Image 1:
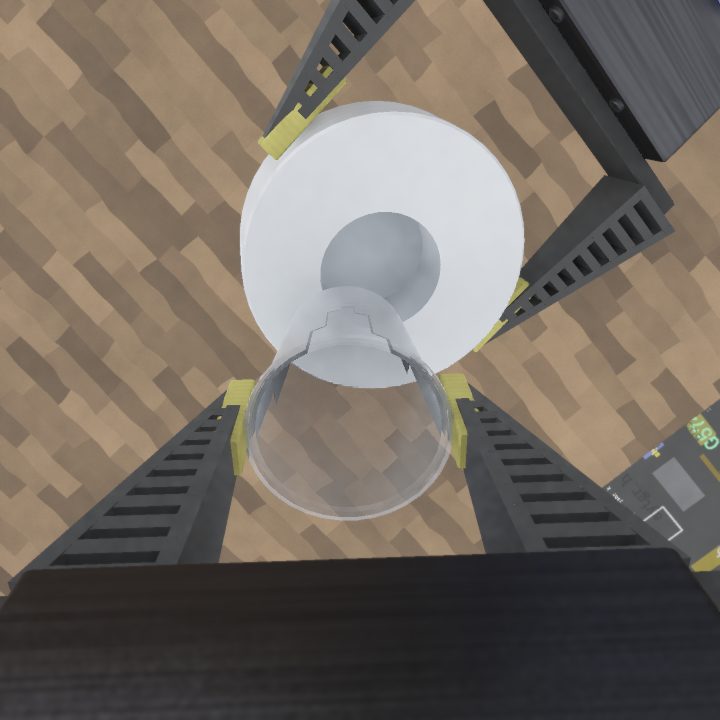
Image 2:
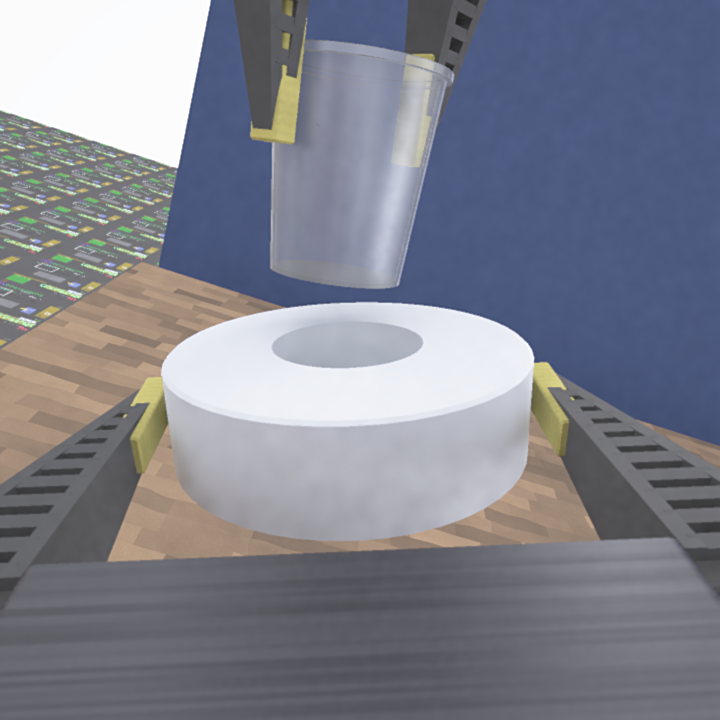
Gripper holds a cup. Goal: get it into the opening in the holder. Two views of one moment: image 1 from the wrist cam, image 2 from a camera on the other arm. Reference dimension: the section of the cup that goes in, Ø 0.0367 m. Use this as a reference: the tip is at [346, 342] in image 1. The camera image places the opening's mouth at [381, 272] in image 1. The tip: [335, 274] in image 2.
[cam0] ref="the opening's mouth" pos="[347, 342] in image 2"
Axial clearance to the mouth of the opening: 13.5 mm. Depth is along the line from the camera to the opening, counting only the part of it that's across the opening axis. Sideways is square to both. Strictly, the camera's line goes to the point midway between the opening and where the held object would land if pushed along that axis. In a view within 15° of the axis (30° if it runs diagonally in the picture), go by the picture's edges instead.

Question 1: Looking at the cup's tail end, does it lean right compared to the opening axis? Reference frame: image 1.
no
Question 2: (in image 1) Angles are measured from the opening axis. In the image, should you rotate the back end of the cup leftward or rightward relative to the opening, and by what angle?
Rightward, 6°
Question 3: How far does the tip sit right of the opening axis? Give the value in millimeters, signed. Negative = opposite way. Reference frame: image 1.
-19.2
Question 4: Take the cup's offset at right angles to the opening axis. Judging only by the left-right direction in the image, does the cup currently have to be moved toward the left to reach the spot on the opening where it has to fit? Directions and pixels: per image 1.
No
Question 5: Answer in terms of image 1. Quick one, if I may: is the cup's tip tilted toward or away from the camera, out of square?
Away
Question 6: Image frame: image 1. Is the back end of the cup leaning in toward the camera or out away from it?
toward
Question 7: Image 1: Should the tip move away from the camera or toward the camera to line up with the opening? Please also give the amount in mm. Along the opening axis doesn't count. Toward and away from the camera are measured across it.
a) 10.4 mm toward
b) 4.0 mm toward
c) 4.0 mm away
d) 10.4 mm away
a
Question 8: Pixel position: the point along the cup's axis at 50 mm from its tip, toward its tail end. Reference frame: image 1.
[348, 422]
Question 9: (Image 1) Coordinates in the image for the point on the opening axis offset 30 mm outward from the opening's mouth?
[404, 311]
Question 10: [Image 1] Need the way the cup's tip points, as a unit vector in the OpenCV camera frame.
[-0.03, -0.40, 0.91]
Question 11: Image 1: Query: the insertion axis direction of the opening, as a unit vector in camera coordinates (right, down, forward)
[-0.18, -0.47, 0.86]
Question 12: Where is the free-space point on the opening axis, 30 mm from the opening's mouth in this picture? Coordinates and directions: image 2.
[343, 225]
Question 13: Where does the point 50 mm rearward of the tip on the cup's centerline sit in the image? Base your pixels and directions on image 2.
[358, 86]
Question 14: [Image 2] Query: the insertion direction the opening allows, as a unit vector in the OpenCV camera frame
[0.03, 0.94, 0.33]
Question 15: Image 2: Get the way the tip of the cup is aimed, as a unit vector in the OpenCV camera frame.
[-0.14, 0.95, 0.28]
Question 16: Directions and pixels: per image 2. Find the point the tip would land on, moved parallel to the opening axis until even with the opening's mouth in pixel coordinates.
[336, 320]
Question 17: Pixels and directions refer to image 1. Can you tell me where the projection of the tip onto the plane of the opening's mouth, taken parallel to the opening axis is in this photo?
[339, 324]
